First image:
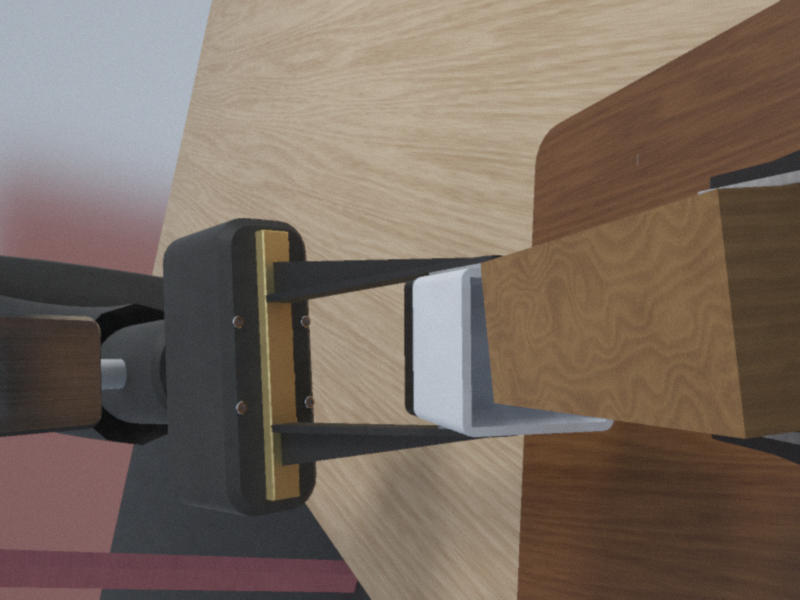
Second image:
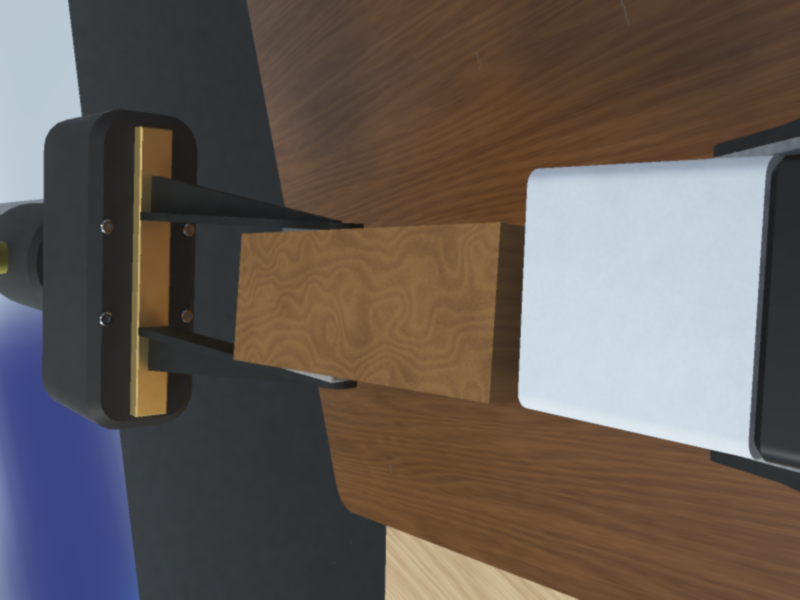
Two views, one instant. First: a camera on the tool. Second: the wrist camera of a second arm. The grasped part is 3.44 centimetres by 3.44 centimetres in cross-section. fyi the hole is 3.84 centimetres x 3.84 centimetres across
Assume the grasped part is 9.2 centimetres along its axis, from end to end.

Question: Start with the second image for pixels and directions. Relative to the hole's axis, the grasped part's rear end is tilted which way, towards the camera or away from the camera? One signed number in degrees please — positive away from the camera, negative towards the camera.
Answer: -1

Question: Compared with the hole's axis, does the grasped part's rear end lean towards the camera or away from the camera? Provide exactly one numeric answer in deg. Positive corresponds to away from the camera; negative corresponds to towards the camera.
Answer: -1

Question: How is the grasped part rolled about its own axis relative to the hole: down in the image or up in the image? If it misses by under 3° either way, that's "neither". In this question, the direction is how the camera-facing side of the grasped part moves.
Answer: up

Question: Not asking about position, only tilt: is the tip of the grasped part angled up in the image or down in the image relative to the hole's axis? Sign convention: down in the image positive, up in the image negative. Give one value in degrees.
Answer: -2

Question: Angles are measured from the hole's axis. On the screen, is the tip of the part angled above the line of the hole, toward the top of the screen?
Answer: Yes

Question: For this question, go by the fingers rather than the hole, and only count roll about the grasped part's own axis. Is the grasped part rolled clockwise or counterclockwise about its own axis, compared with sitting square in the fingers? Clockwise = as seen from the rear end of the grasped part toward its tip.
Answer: counterclockwise
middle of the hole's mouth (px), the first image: (539, 350)
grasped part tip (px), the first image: (551, 326)
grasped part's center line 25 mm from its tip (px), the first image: (600, 322)
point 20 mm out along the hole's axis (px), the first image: (576, 353)
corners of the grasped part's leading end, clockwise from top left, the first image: (480, 263), (605, 254), (619, 387), (494, 403)
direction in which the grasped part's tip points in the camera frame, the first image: [-0.26, 0.07, 0.96]
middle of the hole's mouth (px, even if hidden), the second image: (595, 288)
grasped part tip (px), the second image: (550, 316)
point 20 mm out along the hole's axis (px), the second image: (516, 282)
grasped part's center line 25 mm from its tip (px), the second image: (460, 310)
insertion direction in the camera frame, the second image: [0.66, 0.08, -0.75]
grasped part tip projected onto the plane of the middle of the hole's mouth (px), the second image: (589, 320)
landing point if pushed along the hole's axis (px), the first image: (534, 326)
